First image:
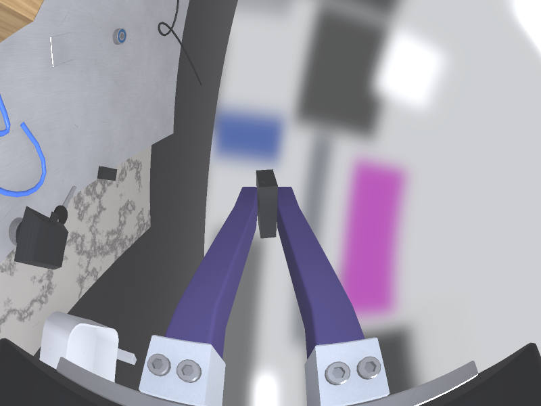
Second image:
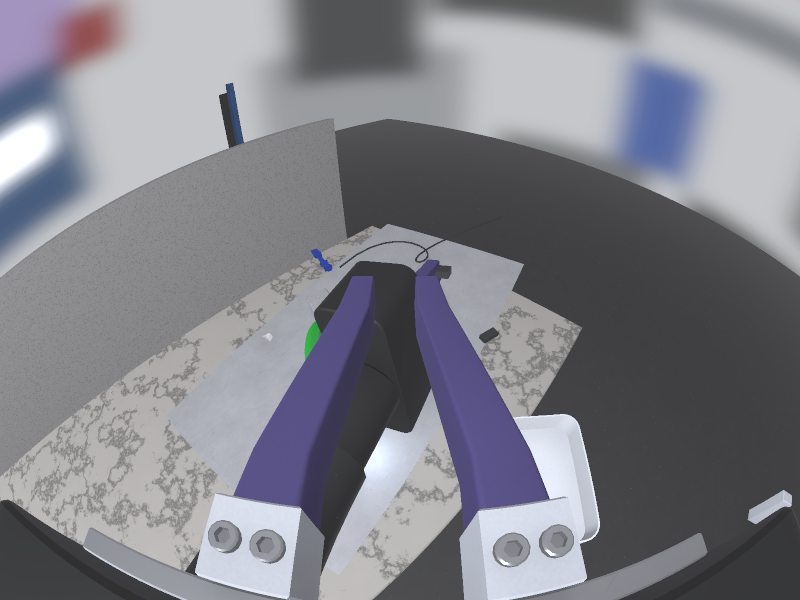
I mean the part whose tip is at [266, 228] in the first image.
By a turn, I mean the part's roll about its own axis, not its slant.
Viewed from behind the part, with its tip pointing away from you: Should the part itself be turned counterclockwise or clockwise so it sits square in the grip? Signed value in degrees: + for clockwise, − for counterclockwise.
+8.3
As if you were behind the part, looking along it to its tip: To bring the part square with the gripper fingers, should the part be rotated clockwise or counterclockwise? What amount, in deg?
8.3° clockwise
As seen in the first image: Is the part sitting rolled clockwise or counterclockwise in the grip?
counterclockwise
